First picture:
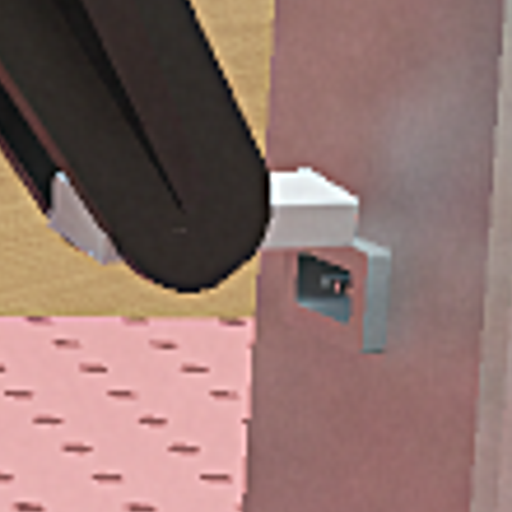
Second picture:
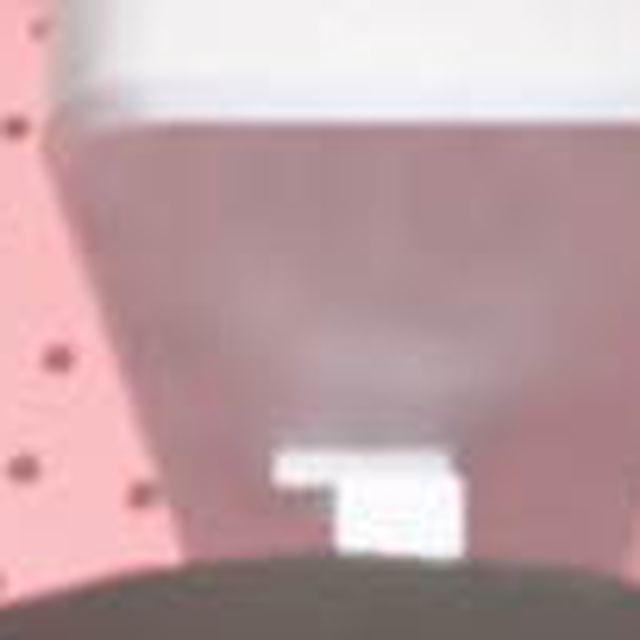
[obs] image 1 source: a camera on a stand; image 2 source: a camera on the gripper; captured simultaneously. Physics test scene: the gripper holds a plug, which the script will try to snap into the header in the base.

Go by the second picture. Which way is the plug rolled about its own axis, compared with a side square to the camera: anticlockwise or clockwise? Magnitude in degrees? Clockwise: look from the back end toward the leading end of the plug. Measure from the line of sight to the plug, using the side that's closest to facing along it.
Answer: Clockwise, 6°
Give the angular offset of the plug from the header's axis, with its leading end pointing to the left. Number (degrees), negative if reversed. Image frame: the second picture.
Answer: 0
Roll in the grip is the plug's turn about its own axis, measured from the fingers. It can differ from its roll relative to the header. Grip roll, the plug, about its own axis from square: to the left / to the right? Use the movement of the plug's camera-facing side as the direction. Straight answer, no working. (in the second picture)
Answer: Right
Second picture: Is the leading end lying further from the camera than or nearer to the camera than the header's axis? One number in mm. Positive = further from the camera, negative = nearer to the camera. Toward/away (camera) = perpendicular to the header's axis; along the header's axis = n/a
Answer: -8
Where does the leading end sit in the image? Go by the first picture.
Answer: [333, 207]
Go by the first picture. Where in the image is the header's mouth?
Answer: [323, 287]
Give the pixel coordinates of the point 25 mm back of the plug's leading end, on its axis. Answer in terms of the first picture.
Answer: [96, 218]
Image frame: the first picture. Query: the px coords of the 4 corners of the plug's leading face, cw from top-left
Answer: [311, 169], [361, 200], [355, 246], [305, 215]
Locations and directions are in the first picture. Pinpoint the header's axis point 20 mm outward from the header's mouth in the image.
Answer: [136, 296]
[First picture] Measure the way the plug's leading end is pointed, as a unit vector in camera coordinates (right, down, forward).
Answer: [0.92, 0.00, 0.39]
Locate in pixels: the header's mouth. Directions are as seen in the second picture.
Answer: [364, 506]
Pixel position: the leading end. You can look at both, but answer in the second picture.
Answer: [397, 483]
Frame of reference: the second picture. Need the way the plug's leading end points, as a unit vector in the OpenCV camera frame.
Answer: [0.00, -0.95, 0.30]
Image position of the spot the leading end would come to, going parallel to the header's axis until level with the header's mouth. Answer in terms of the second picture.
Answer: [397, 467]
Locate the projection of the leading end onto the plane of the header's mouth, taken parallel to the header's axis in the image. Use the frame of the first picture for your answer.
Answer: [345, 207]
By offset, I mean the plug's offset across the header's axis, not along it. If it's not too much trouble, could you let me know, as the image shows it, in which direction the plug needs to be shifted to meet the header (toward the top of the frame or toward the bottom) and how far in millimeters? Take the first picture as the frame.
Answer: Toward the bottom of the frame, 7 mm
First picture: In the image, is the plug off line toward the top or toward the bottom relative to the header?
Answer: Toward the top
